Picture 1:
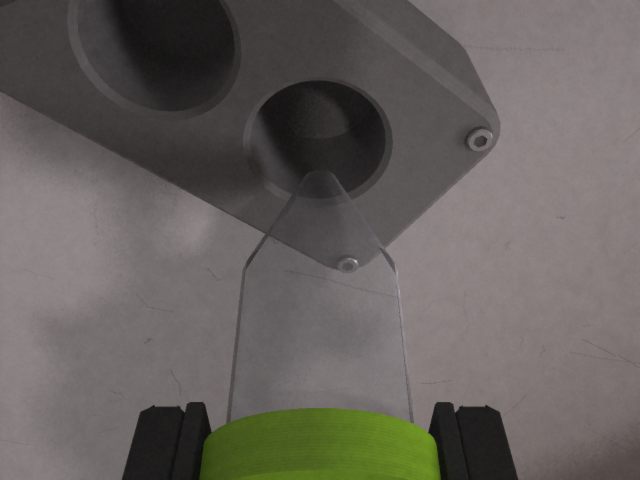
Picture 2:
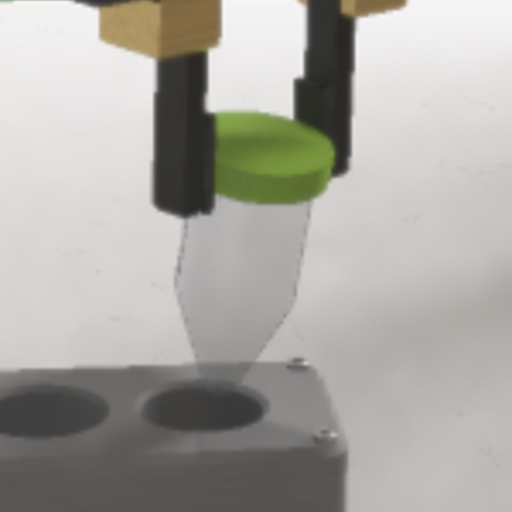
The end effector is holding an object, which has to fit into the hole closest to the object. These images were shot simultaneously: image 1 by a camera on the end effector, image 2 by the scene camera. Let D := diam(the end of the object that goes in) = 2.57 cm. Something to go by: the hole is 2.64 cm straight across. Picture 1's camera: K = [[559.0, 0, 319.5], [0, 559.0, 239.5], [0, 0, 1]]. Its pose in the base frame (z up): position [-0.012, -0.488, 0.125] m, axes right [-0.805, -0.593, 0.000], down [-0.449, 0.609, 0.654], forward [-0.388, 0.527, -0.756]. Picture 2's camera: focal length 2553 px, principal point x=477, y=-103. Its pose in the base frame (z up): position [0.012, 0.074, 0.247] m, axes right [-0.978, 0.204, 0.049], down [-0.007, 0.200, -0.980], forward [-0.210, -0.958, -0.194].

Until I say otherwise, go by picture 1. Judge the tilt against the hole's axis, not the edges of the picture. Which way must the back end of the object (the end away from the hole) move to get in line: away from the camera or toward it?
Toward it
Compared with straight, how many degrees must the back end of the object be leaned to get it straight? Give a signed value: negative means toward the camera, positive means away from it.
-10°
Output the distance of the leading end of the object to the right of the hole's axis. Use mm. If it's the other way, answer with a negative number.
0
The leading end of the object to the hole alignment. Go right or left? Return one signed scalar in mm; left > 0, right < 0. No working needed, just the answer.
0
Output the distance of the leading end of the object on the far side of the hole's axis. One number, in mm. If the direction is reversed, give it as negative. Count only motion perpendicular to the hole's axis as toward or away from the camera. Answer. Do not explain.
4
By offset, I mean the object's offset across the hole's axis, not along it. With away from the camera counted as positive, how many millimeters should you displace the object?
-4 mm
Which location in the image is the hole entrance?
x=317, y=147
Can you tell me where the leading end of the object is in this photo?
x=320, y=181
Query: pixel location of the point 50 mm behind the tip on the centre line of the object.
x=320, y=444
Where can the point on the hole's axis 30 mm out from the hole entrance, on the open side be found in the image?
x=317, y=251
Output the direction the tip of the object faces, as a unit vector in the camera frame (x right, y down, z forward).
[0.00, -0.78, 0.63]
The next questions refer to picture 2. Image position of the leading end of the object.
x=218, y=388
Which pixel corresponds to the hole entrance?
x=202, y=405
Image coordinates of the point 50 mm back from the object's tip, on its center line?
x=254, y=176
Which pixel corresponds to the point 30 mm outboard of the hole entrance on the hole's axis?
x=206, y=272
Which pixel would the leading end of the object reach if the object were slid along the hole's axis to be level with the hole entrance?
x=217, y=410
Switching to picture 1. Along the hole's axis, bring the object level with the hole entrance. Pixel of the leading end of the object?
x=320, y=166
